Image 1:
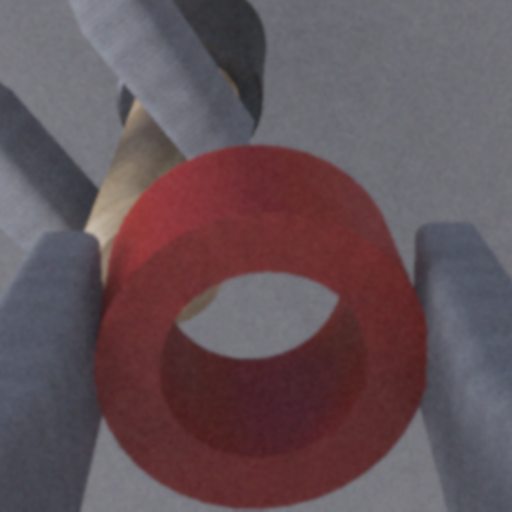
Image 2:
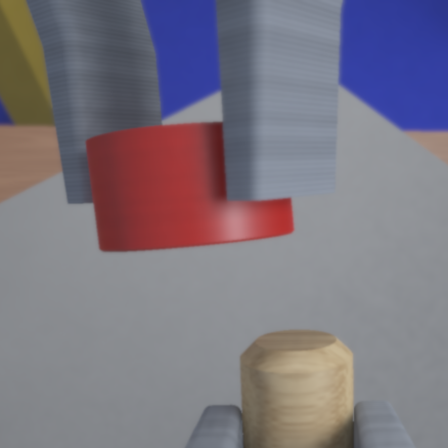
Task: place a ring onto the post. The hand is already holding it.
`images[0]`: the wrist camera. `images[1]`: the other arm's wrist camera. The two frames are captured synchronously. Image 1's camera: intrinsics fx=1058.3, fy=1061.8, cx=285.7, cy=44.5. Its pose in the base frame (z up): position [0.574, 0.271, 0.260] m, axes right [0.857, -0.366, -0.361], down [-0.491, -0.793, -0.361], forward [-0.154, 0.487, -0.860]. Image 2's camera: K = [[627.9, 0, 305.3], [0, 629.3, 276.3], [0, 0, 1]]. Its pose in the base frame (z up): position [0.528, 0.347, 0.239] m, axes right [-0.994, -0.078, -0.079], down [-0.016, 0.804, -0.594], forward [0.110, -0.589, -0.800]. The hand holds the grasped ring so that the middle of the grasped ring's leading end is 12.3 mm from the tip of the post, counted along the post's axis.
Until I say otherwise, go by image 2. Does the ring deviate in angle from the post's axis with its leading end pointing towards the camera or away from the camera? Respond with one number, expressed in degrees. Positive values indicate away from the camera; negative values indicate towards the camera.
-3.2
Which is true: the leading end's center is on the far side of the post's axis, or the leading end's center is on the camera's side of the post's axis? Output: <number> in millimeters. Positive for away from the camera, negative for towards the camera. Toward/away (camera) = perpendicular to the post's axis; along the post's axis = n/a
+2.4
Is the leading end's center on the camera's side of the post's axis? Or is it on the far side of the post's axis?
far side
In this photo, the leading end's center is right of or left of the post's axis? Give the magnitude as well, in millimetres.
left, 11.4 mm
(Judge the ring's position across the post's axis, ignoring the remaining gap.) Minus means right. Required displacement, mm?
-11.4 mm
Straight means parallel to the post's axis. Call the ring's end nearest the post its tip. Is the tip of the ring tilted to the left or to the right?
The tip is tilted to the right.
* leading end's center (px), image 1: (253,278)
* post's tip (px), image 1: (149,272)
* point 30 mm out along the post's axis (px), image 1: (98,491)
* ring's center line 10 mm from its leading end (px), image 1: (262,346)
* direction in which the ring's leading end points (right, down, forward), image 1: [-0.09, -0.28, 0.96]
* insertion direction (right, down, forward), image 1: [-0.01, -0.28, 0.96]
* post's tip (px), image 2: (295,339)
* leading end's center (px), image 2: (199,241)
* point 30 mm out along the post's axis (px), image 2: (289,88)
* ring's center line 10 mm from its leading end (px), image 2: (190,158)
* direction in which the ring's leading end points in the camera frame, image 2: [0.09, 0.99, 0.12]
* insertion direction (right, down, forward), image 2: [0.02, 0.99, 0.17]
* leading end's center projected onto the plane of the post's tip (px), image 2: (204,338)
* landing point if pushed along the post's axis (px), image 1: (255,213)
